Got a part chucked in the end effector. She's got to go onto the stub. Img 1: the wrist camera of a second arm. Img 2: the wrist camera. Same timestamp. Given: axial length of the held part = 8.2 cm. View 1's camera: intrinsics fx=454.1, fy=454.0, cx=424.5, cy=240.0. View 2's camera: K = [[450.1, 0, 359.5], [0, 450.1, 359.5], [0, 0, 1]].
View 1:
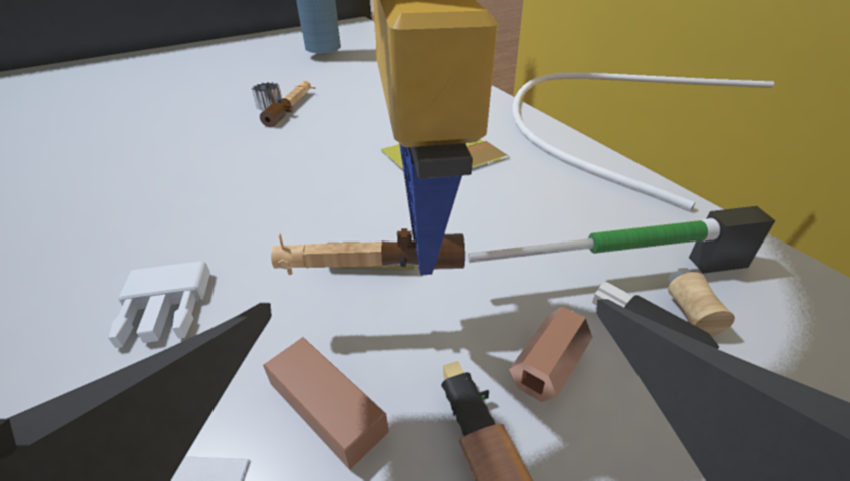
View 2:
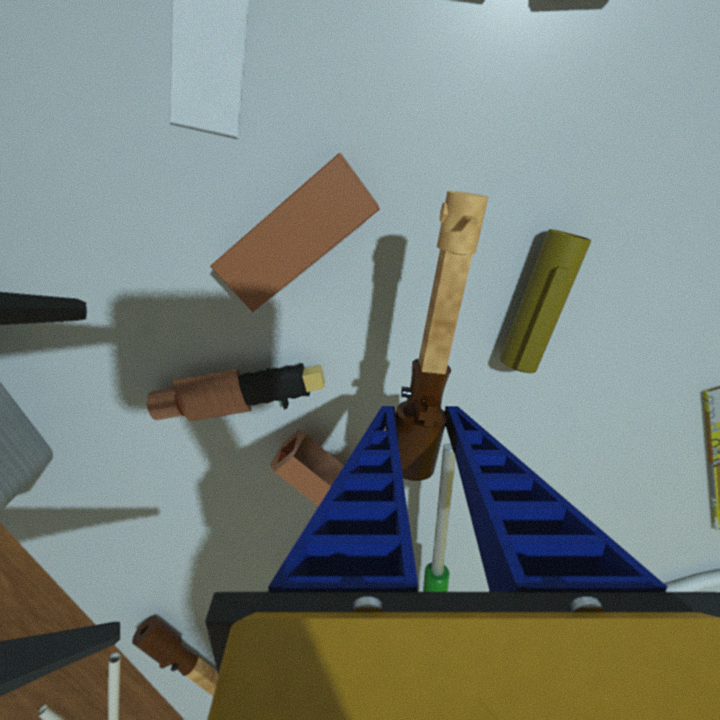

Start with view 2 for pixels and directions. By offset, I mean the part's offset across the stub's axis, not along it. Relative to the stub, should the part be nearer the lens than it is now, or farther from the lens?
Farther
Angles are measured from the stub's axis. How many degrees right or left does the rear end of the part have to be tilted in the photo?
7° left.
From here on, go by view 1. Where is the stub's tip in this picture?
(468, 257)
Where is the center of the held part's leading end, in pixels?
(463, 250)
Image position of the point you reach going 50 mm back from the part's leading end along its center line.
(348, 254)
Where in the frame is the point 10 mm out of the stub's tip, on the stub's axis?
(448, 260)
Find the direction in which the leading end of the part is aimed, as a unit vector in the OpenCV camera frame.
[1.00, -0.03, 0.02]
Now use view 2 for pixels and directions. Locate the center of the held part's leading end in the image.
(410, 465)
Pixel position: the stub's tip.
(450, 446)
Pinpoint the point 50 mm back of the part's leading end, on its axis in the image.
(441, 318)
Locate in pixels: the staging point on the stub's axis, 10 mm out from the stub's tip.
(452, 423)
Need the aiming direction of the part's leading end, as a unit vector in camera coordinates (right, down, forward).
[-0.12, 0.90, 0.43]
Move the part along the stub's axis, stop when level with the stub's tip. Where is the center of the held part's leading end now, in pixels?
(409, 482)
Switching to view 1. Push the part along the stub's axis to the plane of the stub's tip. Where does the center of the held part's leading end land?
(478, 249)
